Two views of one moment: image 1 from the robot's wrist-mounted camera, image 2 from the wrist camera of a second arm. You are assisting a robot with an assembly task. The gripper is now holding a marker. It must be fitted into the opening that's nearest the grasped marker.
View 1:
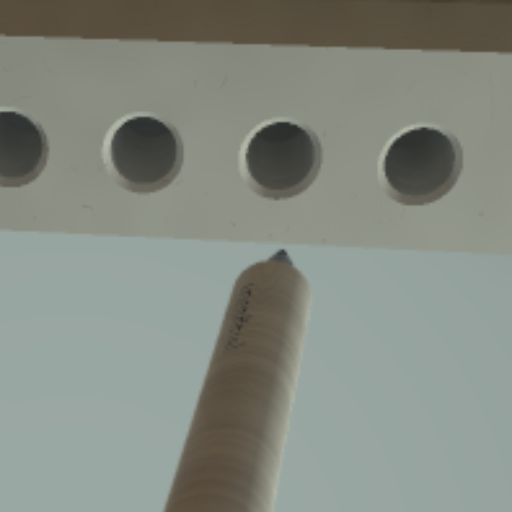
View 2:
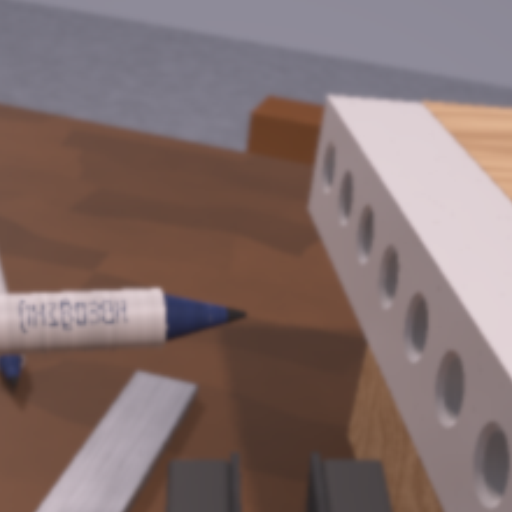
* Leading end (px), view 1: [282, 252]
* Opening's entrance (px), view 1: [280, 159]
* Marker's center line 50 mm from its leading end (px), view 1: [244, 407]
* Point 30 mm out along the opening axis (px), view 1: [283, 230]
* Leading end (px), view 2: [245, 314]
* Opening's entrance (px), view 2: [415, 327]
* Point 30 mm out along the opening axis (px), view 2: [273, 320]
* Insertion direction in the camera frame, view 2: [0.99, 0.03, 0.13]
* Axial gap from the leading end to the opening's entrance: 35.9 mm
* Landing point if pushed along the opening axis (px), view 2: [416, 323]
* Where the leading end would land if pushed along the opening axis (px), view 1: [279, 164]
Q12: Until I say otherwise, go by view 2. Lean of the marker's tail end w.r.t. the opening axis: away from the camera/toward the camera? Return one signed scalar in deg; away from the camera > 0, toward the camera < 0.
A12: -4.7
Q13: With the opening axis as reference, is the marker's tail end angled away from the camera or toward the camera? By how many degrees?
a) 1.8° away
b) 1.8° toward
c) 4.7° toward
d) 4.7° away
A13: c
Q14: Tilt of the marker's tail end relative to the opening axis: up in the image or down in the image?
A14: Down
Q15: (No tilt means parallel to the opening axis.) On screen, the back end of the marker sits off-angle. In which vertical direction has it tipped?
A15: Down
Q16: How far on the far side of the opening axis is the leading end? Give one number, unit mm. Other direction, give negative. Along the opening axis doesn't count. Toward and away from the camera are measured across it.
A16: -0.5
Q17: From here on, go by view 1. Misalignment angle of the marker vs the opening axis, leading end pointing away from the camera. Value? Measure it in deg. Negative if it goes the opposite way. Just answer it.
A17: +3.5
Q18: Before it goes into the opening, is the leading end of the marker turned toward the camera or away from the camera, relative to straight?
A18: away
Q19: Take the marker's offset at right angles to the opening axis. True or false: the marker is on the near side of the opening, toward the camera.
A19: False
